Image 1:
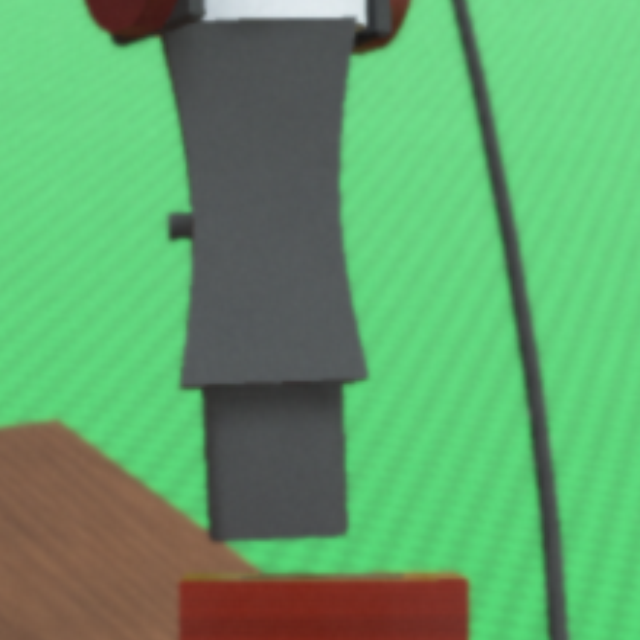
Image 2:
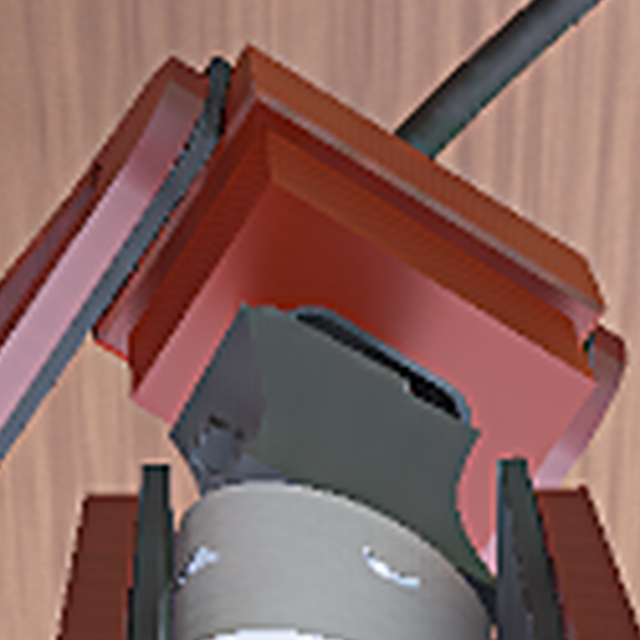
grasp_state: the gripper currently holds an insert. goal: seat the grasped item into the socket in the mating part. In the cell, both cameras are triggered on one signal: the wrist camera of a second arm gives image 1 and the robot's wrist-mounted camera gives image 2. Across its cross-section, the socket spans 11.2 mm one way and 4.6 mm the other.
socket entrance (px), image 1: (322, 576)
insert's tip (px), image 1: (278, 539)
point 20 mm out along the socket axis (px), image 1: (321, 299)
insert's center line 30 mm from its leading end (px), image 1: (260, 117)
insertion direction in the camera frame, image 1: [0.00, 0.99, 0.17]
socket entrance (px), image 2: (364, 392)
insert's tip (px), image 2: (320, 370)
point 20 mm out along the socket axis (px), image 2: (389, 515)
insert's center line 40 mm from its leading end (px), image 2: (338, 630)
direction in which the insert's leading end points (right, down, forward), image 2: [-0.05, -0.37, 0.93]
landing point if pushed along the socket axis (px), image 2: (318, 355)
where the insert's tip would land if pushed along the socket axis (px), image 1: (279, 576)

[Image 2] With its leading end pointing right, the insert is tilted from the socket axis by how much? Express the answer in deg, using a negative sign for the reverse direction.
2

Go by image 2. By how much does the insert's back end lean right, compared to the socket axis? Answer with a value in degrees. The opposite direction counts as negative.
-2

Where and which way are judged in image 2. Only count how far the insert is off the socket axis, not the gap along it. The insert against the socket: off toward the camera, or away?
toward the camera

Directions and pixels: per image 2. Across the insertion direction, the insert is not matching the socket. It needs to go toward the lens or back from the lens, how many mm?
Back from the lens, 3 mm.

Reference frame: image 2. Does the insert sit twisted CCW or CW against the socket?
It sits twisted 4° CCW.

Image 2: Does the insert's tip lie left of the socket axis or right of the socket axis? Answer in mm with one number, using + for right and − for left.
-2

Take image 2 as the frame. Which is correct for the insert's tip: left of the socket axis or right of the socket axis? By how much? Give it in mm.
left, 2 mm

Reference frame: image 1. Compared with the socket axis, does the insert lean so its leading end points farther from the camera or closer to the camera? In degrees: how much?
0°
